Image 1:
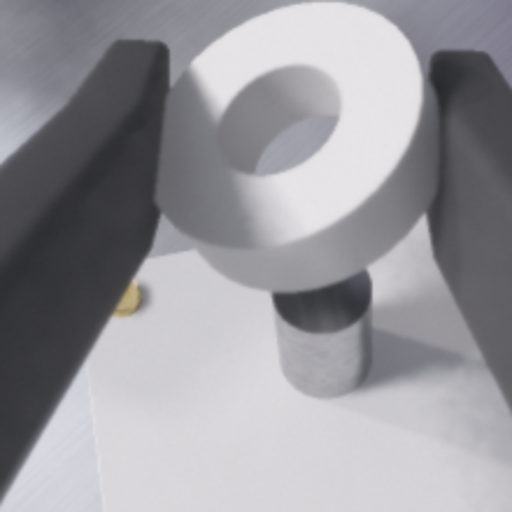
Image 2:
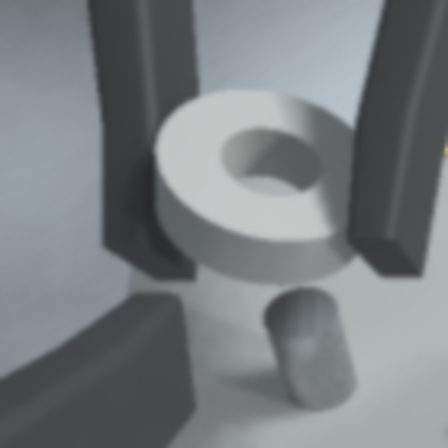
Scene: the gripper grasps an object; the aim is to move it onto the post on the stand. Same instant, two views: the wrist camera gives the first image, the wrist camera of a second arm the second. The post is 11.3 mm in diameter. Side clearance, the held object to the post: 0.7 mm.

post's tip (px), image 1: (321, 289)
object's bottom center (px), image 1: (312, 167)
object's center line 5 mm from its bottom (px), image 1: (292, 139)
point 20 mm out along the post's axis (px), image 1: (315, 185)
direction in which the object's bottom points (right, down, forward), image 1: [0.41, 0.53, 0.74]
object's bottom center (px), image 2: (264, 209)
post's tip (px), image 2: (300, 313)
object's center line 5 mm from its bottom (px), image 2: (268, 181)
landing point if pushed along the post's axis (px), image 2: (299, 320)
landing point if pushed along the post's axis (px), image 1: (319, 277)
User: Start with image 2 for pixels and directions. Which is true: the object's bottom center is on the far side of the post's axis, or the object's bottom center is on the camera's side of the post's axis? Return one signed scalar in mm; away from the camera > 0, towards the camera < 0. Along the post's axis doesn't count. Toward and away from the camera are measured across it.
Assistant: -1.5
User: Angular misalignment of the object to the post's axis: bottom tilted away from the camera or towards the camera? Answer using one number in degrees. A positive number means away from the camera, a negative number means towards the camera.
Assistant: 9
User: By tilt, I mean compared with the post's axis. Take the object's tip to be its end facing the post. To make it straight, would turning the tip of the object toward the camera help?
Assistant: Yes
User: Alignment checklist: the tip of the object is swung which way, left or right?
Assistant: left
